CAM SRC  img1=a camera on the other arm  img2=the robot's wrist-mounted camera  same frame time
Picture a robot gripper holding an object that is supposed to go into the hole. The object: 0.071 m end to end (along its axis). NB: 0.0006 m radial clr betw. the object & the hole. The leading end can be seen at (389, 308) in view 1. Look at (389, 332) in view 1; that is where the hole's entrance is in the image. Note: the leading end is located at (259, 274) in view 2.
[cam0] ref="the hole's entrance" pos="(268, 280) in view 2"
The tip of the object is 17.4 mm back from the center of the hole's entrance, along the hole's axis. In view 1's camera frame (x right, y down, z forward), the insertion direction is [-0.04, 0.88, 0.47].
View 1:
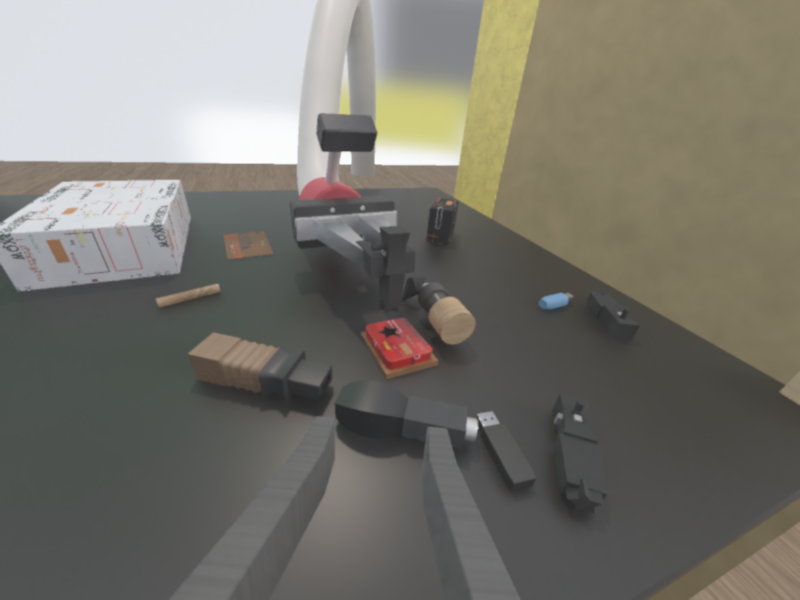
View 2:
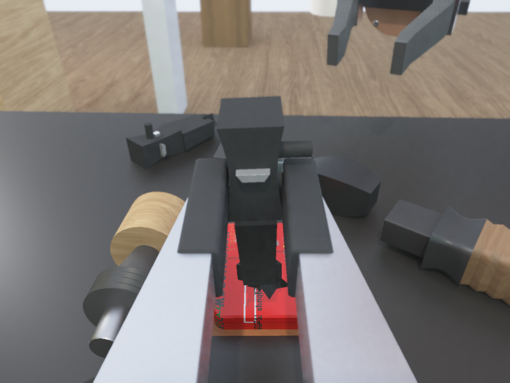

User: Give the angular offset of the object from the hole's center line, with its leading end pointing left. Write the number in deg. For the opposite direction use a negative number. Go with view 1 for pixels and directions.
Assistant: +2.2
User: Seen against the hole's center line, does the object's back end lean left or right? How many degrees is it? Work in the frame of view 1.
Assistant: 2.2° right
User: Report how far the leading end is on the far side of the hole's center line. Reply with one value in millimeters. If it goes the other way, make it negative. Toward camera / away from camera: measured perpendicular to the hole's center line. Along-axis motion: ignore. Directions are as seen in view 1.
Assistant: +11.6
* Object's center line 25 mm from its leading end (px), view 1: (390, 283)
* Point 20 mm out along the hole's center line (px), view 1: (389, 312)
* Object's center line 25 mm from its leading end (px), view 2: (257, 228)
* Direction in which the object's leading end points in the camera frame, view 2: [0.04, 0.79, 0.61]
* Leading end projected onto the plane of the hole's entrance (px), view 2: (259, 300)
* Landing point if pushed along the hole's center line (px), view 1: (388, 325)
